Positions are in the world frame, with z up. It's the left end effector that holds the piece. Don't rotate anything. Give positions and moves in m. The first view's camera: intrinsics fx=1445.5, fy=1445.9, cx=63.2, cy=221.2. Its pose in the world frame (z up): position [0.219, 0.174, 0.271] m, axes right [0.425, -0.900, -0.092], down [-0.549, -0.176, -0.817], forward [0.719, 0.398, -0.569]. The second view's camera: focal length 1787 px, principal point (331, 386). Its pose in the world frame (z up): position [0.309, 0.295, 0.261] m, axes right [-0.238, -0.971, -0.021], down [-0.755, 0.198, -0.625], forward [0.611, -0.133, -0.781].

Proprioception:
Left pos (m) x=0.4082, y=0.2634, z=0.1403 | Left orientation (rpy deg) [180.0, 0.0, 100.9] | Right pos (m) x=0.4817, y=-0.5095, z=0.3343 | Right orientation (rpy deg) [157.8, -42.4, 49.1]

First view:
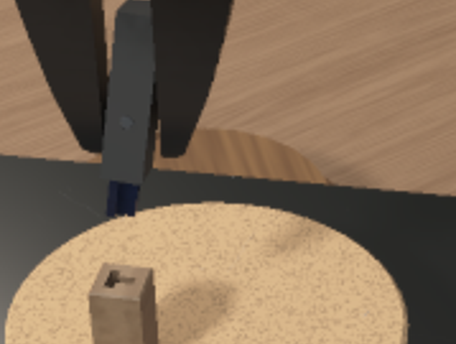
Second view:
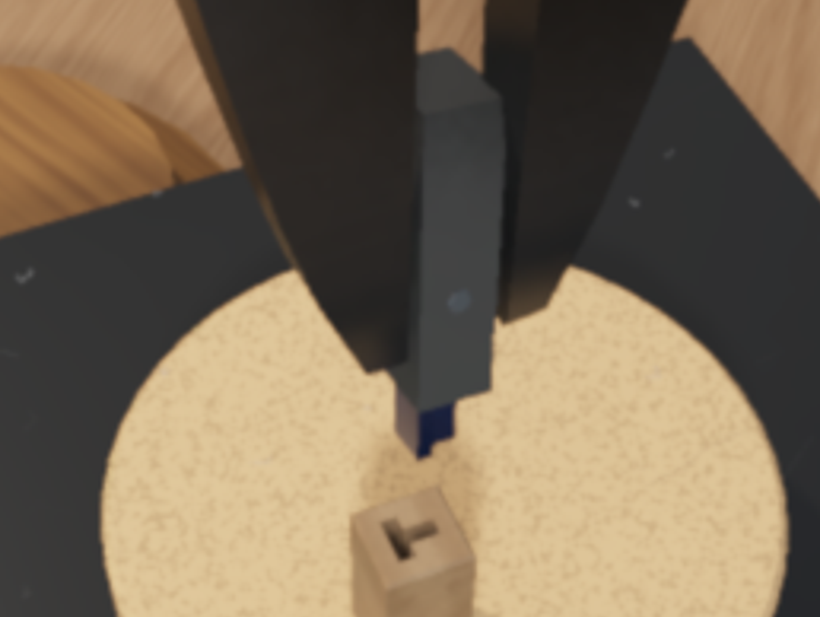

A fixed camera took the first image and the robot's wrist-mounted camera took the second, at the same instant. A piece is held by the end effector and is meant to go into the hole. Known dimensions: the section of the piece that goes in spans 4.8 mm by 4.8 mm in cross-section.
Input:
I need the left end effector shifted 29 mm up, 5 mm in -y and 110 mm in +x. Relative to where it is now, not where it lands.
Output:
x=0.1100, y=-0.0050, z=0.0290
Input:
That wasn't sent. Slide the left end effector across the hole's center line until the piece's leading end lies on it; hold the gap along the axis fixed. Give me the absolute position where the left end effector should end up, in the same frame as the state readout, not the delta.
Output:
x=0.4080, y=0.2647, z=0.1403
